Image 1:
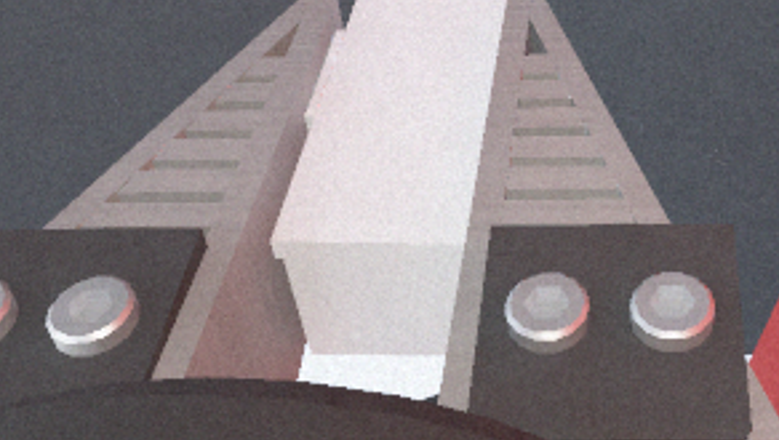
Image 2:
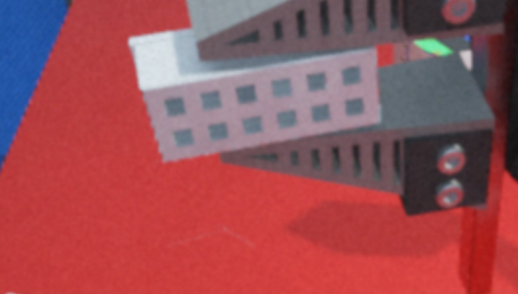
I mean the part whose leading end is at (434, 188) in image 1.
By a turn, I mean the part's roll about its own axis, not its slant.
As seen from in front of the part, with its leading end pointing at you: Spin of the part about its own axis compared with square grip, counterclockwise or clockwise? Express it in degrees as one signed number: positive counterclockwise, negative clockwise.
2

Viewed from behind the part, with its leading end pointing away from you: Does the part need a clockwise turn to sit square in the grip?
No

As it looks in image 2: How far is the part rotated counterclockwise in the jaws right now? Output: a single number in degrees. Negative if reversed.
2
